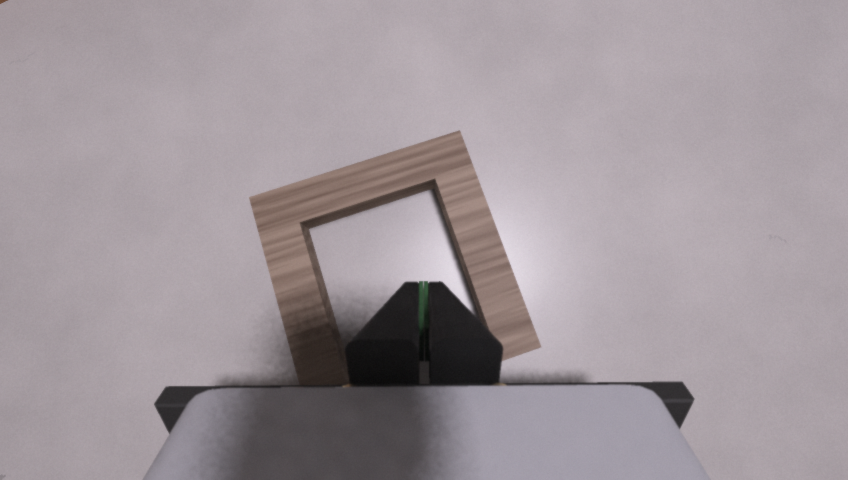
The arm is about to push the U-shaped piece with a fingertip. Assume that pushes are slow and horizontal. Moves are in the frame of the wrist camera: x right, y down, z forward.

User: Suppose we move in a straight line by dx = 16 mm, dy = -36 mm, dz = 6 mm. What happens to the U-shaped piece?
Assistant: It slides, and turns counterclockwise by about 20° (seen from above).

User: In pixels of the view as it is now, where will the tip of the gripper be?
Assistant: (466, 195)

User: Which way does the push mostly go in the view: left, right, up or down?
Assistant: up

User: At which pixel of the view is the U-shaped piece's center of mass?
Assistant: (385, 250)

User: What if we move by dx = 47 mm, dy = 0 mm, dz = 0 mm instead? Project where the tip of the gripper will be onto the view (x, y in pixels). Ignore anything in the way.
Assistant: (558, 296)
